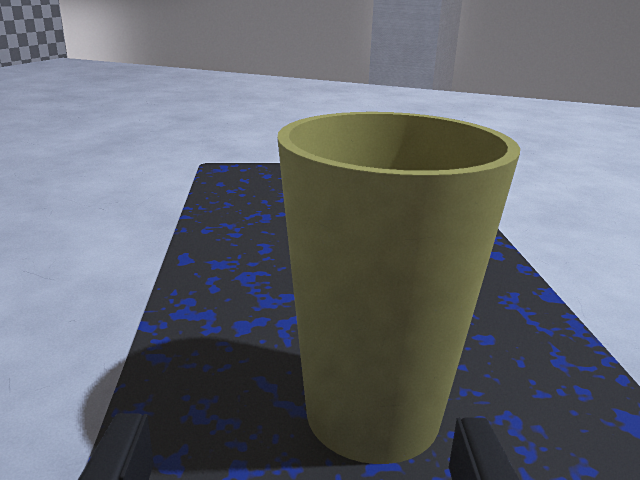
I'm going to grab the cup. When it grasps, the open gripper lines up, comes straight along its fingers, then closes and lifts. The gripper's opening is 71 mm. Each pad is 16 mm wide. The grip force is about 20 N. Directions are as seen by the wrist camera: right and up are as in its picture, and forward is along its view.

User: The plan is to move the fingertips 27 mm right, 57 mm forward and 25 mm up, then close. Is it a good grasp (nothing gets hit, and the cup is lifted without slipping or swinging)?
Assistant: Yes

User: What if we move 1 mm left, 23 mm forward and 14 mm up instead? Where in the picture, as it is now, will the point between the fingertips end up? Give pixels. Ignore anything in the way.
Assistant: (303, 362)
